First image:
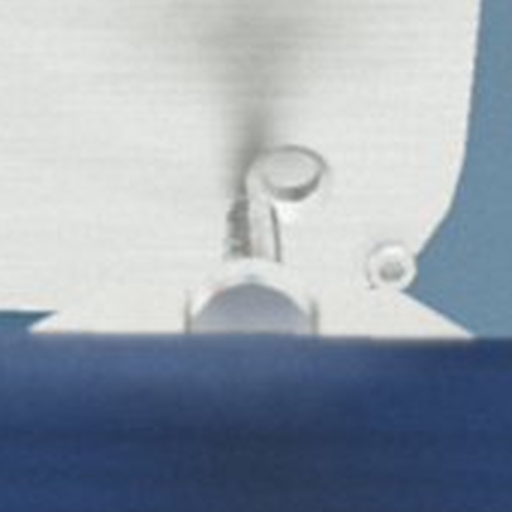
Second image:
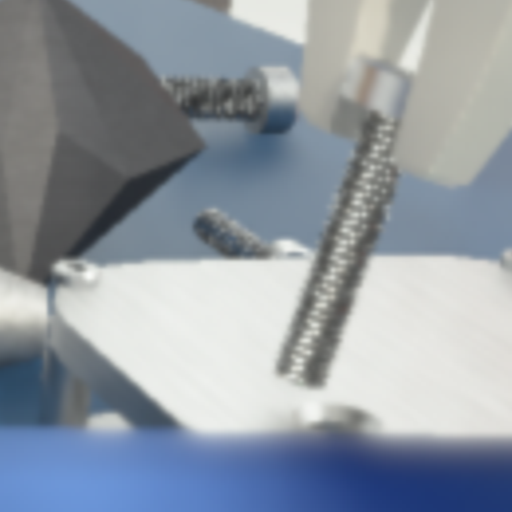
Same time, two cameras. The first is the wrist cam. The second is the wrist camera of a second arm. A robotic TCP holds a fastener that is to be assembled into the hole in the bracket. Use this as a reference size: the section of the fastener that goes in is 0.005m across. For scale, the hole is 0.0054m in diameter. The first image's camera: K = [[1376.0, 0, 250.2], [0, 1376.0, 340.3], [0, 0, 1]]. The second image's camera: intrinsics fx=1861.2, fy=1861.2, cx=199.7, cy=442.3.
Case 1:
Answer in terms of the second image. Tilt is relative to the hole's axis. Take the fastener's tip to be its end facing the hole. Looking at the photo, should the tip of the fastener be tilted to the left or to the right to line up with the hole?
To the right.
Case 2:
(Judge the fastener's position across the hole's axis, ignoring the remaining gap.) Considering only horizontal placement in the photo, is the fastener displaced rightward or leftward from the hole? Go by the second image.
It's displaced leftward.
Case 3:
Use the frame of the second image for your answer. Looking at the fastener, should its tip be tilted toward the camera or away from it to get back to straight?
away
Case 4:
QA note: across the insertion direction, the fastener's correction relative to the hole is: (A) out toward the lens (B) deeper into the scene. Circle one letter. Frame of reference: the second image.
A
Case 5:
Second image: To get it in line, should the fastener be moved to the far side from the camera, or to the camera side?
To the camera side, 1 mm.
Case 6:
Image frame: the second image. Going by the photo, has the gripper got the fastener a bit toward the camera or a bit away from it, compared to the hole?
A bit away from the camera, 1 mm.
